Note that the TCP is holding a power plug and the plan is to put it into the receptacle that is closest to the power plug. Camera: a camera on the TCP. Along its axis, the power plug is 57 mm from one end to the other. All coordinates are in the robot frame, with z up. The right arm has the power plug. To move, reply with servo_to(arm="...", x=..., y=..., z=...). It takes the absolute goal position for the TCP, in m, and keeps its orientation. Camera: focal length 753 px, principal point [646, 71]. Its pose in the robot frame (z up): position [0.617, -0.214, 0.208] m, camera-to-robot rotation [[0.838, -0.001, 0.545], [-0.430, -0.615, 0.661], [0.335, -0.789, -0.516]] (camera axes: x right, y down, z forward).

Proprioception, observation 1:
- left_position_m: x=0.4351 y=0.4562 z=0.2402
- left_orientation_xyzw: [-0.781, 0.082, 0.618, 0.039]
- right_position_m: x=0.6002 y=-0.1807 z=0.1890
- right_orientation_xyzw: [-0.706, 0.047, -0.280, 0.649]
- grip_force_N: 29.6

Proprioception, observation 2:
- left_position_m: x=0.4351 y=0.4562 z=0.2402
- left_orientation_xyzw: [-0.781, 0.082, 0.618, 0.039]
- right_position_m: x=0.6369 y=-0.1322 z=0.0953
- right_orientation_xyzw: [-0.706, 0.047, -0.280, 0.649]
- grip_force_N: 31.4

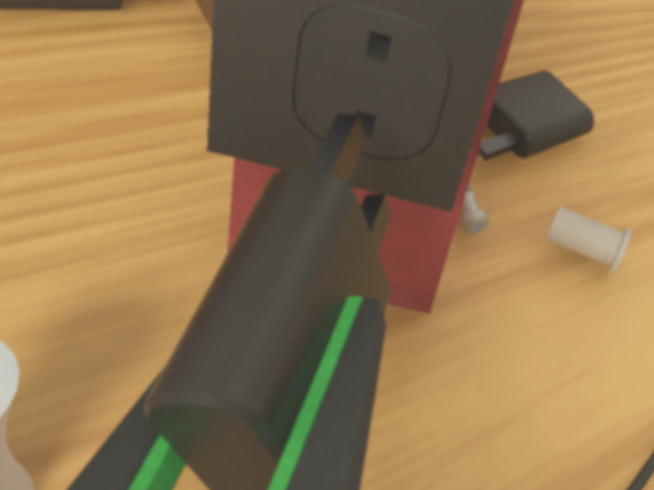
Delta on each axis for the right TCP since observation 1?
x=0.0367 y=0.0485 z=-0.0937

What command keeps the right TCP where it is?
servo_to(arm="right", x=0.6369, y=-0.1322, z=0.0953)
